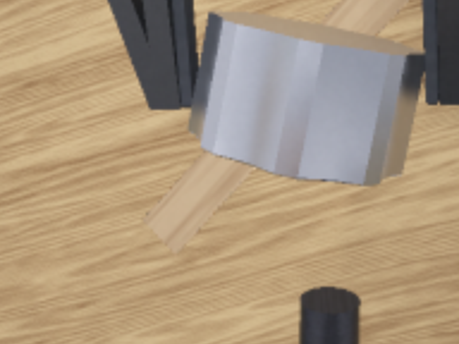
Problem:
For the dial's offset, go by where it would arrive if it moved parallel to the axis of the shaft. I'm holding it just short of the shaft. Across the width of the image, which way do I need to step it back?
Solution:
To the right.
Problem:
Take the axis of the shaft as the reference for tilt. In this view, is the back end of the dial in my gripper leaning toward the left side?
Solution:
No
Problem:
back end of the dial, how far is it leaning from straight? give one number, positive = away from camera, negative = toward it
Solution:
+3°
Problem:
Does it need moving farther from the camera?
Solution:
No.
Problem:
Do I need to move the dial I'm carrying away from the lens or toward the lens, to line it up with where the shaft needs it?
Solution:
I need to move it toward the lens.
